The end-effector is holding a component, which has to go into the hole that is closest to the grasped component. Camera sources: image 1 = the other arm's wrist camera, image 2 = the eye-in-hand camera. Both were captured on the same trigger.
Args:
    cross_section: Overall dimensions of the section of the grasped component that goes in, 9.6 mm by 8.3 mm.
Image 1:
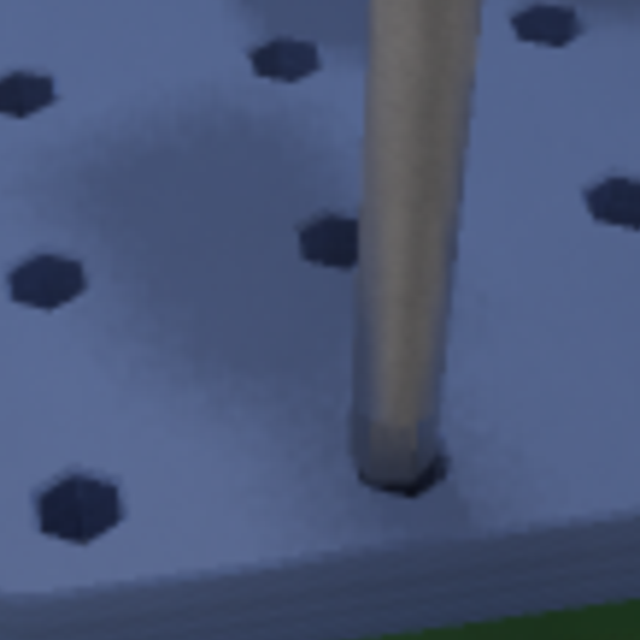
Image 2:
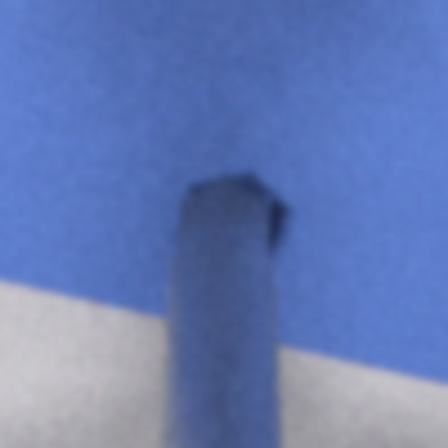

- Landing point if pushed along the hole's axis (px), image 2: (223, 220)
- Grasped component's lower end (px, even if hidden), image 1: (392, 458)
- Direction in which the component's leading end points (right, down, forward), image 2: [-0.06, -0.43, 0.90]
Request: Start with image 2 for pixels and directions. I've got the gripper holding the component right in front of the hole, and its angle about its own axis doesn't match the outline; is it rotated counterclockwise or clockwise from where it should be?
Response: It's rotated 15° counterclockwise from where it should be.
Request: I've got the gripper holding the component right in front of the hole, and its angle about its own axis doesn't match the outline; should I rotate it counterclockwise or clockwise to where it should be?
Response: Rotate it 15° clockwise.
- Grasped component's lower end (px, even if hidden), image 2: (223, 221)
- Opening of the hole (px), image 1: (402, 459)
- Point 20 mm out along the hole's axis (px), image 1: (413, 321)
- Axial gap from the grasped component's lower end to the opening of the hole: 0.1 mm
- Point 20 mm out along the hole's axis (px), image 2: (234, 333)
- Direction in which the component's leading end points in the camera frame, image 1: [0.05, 0.56, 0.82]
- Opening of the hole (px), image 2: (234, 225)
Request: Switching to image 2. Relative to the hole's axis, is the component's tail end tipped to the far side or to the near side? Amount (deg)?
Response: 0°
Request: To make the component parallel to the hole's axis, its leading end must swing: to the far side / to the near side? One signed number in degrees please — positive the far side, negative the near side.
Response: 0
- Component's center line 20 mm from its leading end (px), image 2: (222, 329)
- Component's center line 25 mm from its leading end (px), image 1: (405, 281)
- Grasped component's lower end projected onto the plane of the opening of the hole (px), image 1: (392, 459)
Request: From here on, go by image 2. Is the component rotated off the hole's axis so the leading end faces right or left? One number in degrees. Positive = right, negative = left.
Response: 0
